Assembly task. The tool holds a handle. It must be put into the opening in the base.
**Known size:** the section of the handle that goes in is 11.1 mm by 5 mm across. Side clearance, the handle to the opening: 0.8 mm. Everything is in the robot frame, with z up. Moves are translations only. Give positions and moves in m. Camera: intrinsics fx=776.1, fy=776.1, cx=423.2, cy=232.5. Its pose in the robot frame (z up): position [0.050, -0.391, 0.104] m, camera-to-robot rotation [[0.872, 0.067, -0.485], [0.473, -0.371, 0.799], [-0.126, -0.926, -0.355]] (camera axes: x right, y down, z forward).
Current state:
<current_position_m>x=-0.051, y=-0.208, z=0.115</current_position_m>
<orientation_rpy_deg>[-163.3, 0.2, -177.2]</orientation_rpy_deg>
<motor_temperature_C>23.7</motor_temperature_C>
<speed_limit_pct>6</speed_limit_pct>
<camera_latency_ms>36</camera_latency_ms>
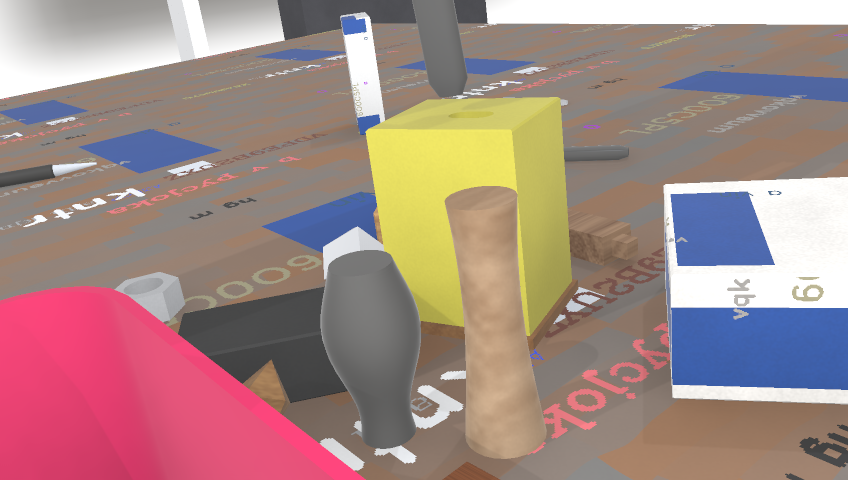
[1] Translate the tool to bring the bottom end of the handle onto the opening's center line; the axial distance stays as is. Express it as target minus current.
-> x=0.006, y=-0.001, z=0.000
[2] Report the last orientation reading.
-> [-163.3, 0.2, -177.2]
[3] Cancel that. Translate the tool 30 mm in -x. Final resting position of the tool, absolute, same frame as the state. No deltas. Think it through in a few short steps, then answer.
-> Now at x=-0.051, y=-0.208, z=0.115
Move by x=-0.030, y=0.000, z=0.000
x: -0.051 - 0.030 = -0.081
y: -0.208 + 0.000 = -0.208
z: 0.115 + 0.000 = 0.115
Final answer: x=-0.081, y=-0.208, z=0.115
